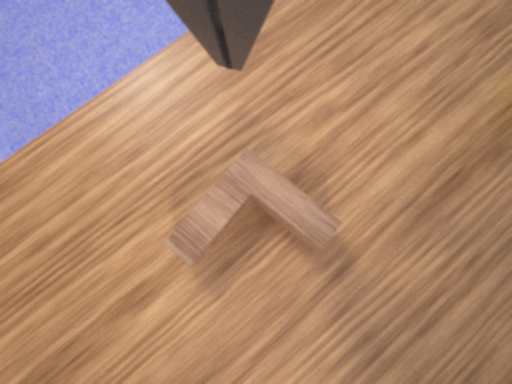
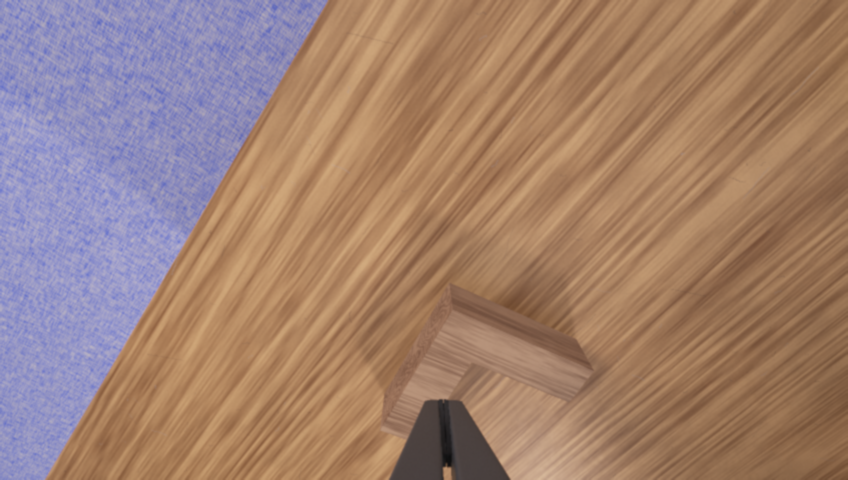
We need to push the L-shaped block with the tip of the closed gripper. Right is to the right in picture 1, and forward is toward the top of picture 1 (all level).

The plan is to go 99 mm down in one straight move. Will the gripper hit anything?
No.
